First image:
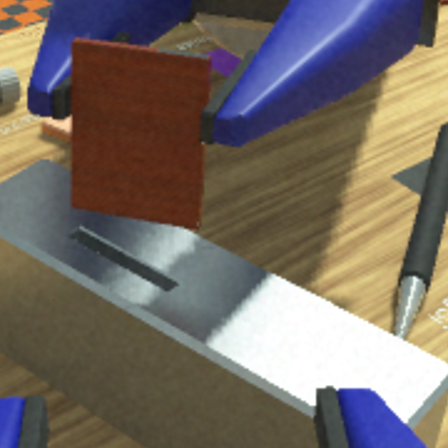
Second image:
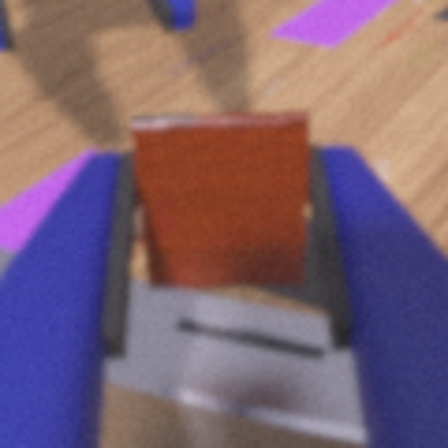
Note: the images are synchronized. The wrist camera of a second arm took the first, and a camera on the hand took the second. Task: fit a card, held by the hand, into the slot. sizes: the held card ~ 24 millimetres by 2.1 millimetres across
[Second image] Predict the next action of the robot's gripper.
Swing the card's top 8.1 degrees away from the viewer, pivoting on its leading end. Turn it 22.5 degrees clockwise, as seen from its top. Shift the card 3.0 mm to the right and 0.8 mm toward the viewer. Then slide it straight in.

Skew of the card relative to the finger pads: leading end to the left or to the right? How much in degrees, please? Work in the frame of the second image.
0.0 degrees
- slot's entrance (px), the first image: (121, 257)
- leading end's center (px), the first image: (135, 217)
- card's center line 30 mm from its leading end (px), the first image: (140, 58)
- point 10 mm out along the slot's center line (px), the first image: (121, 214)
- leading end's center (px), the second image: (226, 284)
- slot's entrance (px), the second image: (248, 337)
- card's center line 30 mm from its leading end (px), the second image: (220, 128)
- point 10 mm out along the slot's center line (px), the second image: (245, 289)
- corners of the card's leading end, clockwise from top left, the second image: (149, 281), (302, 276), (303, 285), (148, 290)
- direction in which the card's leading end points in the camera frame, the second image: [0.00, 0.87, 0.50]
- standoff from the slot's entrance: 10.7 mm
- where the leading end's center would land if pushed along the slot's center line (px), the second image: (229, 334)
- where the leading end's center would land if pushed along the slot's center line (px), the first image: (135, 263)
